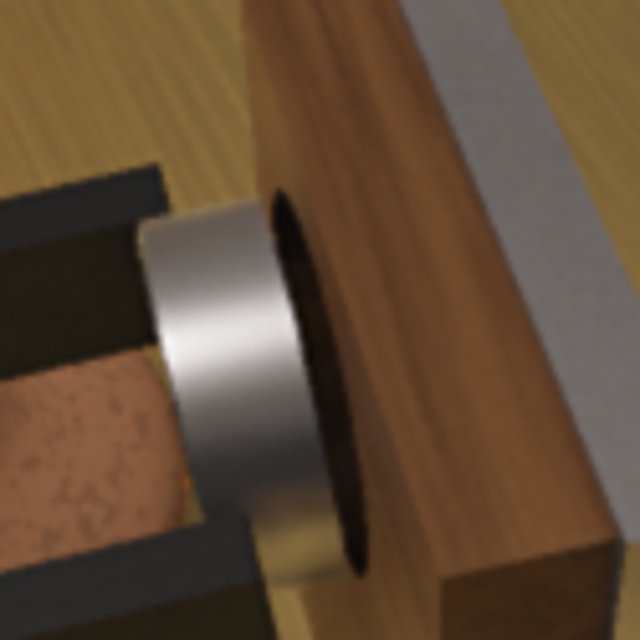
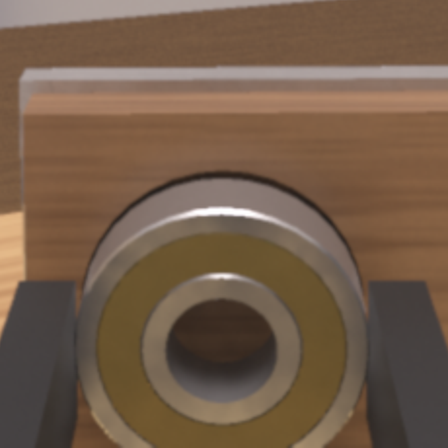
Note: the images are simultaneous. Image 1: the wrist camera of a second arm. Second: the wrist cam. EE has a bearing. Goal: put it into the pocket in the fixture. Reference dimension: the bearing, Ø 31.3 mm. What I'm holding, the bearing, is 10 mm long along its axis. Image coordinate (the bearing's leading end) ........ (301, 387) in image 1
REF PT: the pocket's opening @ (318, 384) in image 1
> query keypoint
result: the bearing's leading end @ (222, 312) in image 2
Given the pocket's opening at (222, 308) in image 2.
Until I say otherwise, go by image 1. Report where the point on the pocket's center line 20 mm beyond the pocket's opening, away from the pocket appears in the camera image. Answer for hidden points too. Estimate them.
(69, 437)
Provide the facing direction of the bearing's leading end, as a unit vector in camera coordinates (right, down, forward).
[0.97, -0.23, 0.08]
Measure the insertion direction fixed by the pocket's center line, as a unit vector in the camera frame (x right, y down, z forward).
[0.96, -0.21, 0.16]
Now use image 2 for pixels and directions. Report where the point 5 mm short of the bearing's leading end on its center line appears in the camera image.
(222, 332)
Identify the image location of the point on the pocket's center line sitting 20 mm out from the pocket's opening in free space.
(227, 379)
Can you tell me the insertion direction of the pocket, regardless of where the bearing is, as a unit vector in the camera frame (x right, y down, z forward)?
[-0.02, -0.13, 0.99]
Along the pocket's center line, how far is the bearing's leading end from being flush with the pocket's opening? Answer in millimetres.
1.4 mm
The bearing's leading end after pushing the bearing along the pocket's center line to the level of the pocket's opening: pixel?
(222, 308)
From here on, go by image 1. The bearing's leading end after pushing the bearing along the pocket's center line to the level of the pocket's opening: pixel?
(318, 384)
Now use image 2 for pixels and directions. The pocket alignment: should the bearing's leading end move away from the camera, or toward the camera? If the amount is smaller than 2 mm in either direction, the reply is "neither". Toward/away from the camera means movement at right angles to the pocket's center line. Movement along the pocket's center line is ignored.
neither
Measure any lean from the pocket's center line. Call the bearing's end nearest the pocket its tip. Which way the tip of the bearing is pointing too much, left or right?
It points too much to the right.
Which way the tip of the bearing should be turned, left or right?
It should be turned to the left.
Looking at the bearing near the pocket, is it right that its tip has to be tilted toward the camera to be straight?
No
